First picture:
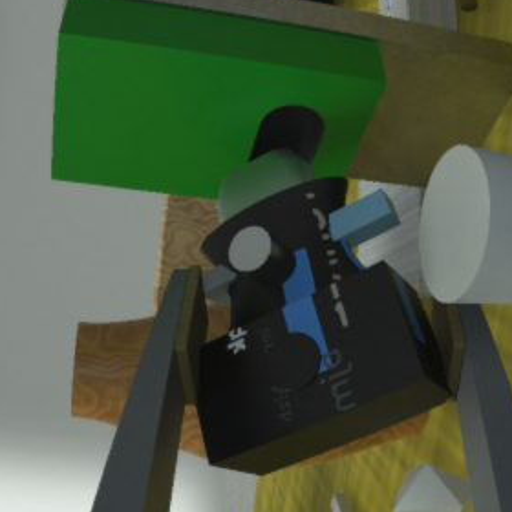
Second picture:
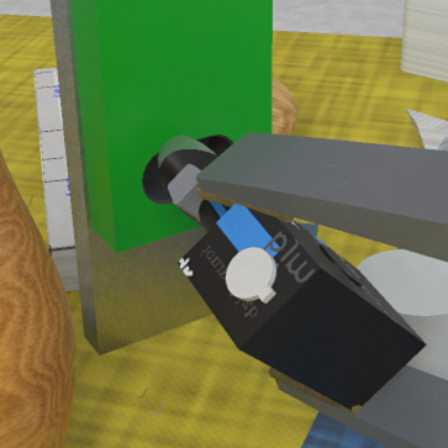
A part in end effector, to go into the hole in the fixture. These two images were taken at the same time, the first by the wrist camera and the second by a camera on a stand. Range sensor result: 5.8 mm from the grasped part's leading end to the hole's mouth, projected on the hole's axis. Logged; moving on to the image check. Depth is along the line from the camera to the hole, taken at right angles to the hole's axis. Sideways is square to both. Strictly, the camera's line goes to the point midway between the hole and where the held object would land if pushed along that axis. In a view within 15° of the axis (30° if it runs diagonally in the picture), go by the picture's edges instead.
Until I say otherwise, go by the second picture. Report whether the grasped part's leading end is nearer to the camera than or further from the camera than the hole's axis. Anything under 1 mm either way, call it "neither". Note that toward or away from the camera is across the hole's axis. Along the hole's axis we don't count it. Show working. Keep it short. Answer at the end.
The second picture: tip at [188, 161], hole at [190, 169]
The first picture: tip at [259, 171], hole at [285, 147]
Let g be the gap along the axis, d the offset away from the second picture's camera, and s the offset downward in the second picture
s ≈ -1.3 mm
In the second picture it looks -1.8 mm out along the axis: 0.63 g + 0.78 d = -1.8
In the first picture it looks 5.5 mm out along the axis: 0.72 g - 0.31 d + 0.62 s = 5.5
Solving: g = 5.8 mm, d = -7.0 mm
So: nearer
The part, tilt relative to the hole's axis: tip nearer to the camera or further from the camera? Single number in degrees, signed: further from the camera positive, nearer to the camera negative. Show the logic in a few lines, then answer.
Tip at [188, 161]
50 mm back along its center line: [294, 290]
If it were straight, that would be at [307, 250]
The difference has a component of 18.1 px further from the camera
At about 3.27 px/mm, that's 18.1 / 3.27 = 5.5 mm
Its back end leans asin(5.5 / 50) = 6° that way, so its tip points nearer to the camera
So: -6
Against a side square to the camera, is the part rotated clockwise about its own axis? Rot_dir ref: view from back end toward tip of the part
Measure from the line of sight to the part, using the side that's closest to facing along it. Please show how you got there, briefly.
Across its tip, its midline runs from [174, 175] to [202, 146]
Square to the camera, that would run from [172, 174] to [204, 148]
So it's rolled about 10° anticlockwise
So: no
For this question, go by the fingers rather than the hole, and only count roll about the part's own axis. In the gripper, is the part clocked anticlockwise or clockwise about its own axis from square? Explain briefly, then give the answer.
Across its tip, its midline runs from [174, 175] to [202, 146]
Square in the fingers, that would run from [170, 170] to [205, 151]
So it's rolled about 26° anticlockwise
So: anticlockwise
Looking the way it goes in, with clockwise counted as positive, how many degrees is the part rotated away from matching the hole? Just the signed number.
+46
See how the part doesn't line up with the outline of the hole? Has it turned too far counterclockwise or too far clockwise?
clockwise
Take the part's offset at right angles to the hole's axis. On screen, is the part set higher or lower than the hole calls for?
higher
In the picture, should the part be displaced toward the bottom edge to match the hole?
Yes
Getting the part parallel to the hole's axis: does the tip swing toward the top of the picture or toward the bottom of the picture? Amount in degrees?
down, 10 deg
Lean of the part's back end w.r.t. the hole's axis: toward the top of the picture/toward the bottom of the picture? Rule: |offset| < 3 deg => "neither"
down
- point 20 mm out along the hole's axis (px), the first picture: [290, 209]
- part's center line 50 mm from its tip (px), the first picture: [312, 357]
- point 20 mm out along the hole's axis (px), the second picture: [232, 200]
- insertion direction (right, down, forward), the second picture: [-0.46, -0.38, 0.80]
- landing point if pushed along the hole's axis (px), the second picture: [176, 152]
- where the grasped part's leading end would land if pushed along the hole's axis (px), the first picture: [258, 154]
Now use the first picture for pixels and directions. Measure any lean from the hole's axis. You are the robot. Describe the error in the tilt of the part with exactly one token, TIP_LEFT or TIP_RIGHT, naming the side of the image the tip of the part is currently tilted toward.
TIP_LEFT
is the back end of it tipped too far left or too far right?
right
